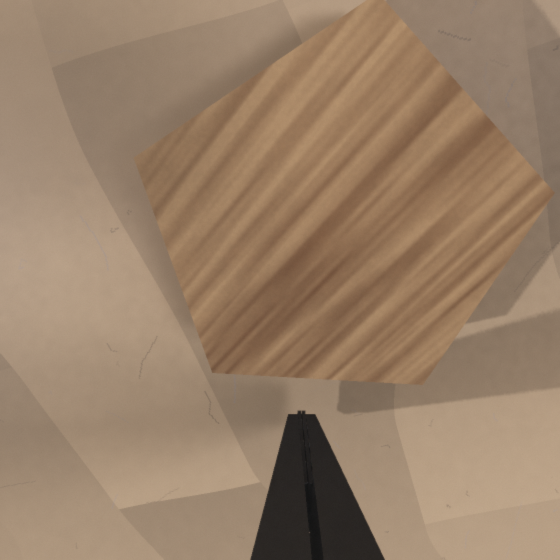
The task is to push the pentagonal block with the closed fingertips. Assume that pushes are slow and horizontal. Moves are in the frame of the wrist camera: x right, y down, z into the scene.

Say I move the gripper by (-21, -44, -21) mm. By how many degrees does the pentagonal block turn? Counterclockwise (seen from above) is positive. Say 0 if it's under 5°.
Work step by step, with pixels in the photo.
The push goes from (300, 431) to (218, 279).
In the photo, it goes mostly up.
The center of mass is at (333, 225).
The push's line passes left of the center of mass.
Pushing up, left of the center of mass, turns it clockwise.
Answer: -30
